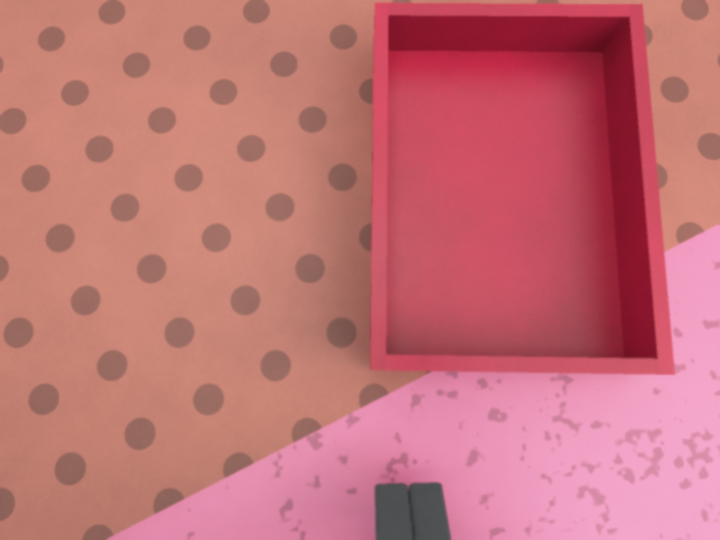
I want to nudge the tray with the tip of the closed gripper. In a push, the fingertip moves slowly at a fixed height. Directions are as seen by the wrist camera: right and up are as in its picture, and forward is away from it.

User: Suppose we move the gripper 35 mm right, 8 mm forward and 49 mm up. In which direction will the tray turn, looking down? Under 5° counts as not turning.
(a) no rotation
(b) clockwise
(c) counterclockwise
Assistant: c
